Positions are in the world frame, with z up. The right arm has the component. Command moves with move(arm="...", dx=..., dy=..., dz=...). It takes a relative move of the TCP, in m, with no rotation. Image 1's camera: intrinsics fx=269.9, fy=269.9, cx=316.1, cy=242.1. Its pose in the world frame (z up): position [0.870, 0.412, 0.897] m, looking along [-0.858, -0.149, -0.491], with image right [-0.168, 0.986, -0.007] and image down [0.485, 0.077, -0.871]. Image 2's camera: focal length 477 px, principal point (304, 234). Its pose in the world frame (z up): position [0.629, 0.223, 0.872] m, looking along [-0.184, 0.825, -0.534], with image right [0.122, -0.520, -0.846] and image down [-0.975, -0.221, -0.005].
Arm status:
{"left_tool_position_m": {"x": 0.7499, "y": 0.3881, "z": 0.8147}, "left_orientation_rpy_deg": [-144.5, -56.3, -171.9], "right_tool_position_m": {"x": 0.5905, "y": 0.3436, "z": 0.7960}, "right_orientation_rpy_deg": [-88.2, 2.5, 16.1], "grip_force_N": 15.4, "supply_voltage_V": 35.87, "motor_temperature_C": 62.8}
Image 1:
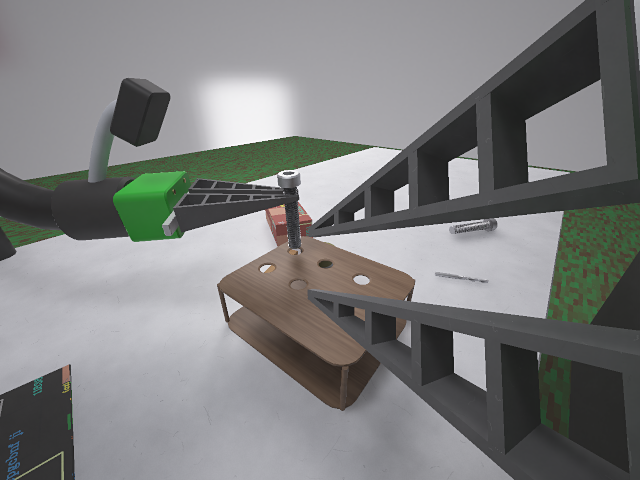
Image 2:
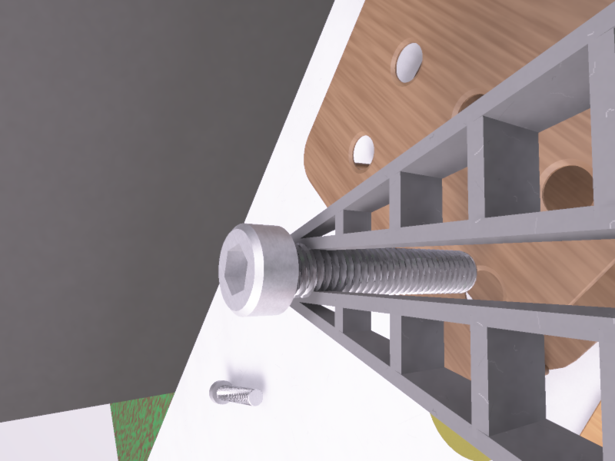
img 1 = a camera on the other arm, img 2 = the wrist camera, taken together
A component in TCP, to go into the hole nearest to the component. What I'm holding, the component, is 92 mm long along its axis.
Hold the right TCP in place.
move(arm="right", dx=0.0000, dy=0.0000, dz=0.0000)

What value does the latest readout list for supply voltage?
35.87 V

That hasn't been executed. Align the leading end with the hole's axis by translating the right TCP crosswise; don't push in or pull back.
move(arm="right", dx=-0.0085, dy=-0.0020, dz=0.0000)
